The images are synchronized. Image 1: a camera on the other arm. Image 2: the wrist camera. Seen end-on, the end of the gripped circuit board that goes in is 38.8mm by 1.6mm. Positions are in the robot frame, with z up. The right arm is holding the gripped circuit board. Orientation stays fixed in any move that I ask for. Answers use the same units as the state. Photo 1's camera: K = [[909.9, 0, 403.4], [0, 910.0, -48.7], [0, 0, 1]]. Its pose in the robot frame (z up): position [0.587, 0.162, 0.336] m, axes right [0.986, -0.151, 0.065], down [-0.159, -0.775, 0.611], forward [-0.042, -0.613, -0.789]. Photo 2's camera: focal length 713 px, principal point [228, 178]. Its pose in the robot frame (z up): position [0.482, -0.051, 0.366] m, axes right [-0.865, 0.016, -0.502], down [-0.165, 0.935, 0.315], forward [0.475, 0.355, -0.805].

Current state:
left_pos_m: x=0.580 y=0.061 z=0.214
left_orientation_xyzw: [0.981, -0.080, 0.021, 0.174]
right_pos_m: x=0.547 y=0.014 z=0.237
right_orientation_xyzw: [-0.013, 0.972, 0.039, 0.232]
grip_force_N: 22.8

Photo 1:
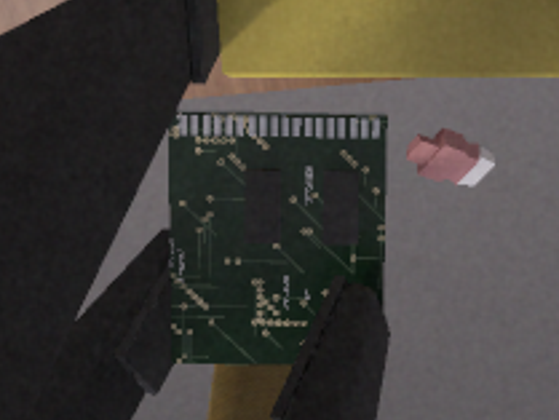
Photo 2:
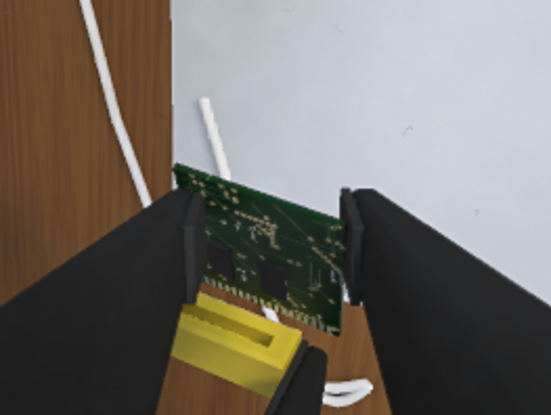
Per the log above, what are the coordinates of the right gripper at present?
x=0.547 y=0.014 z=0.237
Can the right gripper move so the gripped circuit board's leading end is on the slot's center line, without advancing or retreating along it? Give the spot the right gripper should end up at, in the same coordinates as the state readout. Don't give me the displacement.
x=0.565 y=0.012 z=0.241
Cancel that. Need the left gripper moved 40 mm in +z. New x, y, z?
x=0.580 y=0.061 z=0.254
